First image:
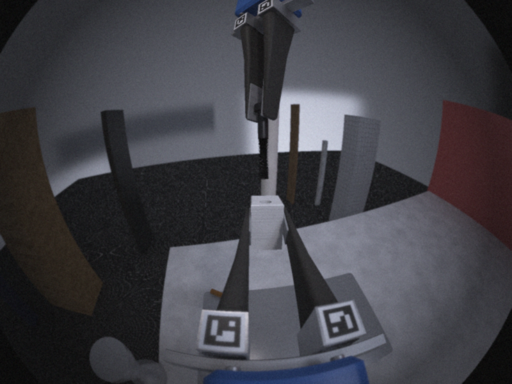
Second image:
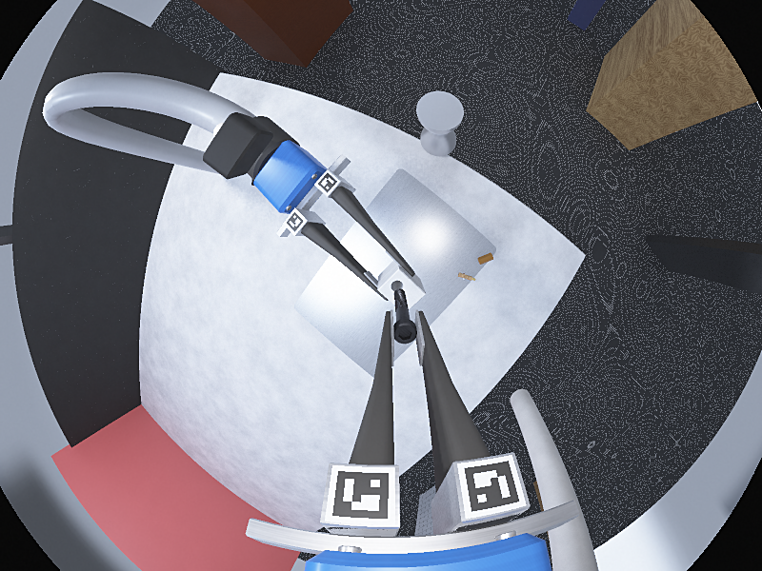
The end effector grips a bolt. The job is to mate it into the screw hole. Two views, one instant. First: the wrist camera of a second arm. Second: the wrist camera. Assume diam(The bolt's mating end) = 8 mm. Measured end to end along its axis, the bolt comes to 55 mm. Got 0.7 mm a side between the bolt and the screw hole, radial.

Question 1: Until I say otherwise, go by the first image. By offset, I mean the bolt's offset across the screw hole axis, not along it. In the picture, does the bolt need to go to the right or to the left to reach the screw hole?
It needs to go to the right.
